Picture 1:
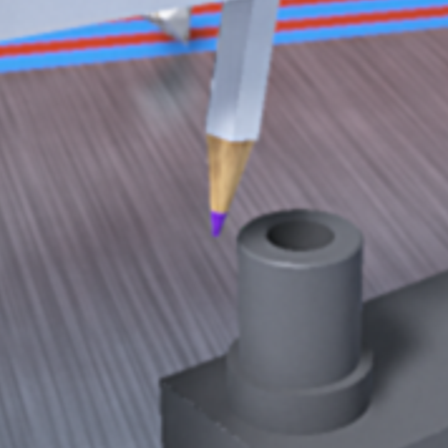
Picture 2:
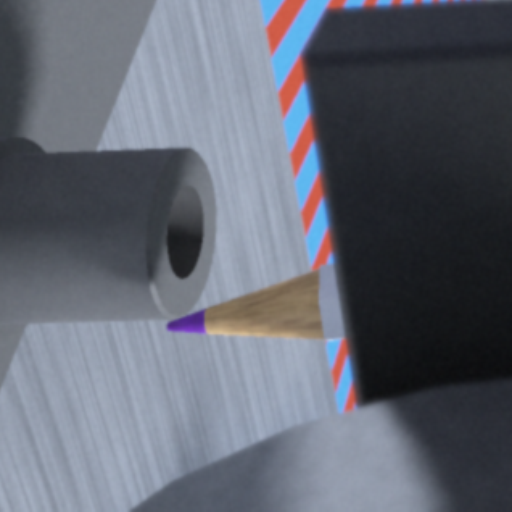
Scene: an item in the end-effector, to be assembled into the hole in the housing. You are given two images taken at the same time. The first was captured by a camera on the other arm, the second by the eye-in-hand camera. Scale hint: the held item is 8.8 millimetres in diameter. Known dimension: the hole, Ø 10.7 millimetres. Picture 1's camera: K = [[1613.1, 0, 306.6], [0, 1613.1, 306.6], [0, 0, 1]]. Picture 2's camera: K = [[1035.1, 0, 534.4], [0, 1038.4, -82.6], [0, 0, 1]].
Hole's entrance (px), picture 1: (300, 235)
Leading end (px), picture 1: (215, 235)
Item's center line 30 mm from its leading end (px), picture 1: (244, 45)
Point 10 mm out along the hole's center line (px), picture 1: (300, 176)
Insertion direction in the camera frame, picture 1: [-0.01, 0.87, 0.49]
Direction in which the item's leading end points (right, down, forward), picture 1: [-0.16, 0.89, 0.43]
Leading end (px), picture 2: (167, 326)
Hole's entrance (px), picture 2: (186, 231)
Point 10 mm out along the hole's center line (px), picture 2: (267, 229)
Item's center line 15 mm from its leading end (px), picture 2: (308, 305)
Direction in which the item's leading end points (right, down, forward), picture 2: [-0.99, 0.12, -0.07]
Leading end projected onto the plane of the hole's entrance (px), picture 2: (142, 327)
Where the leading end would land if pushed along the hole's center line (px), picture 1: (216, 251)

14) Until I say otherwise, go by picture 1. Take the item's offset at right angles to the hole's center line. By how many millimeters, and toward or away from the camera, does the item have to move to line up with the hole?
5.3 mm away from the camera.

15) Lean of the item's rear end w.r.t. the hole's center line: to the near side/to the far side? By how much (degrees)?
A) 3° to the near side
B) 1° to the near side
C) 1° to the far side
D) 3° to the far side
D

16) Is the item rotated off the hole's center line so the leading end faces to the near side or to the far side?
Near side

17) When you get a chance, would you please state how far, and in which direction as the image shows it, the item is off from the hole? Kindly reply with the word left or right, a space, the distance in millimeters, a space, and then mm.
left 12.9 mm
